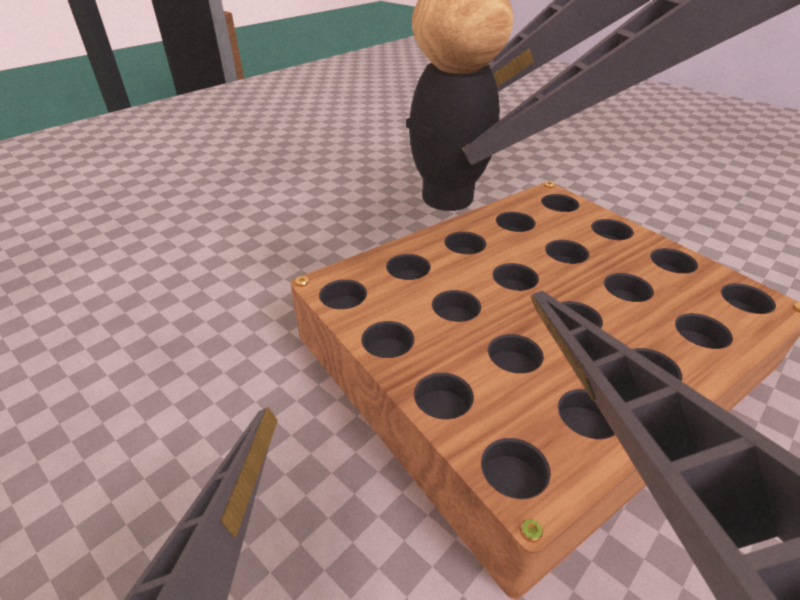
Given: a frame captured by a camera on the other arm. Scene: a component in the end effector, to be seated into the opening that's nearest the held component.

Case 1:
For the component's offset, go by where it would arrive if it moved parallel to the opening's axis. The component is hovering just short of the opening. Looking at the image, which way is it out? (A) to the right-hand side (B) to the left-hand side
B

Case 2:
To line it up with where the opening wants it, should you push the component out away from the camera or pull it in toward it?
Pull in

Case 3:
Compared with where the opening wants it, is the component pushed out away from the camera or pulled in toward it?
Pushed out
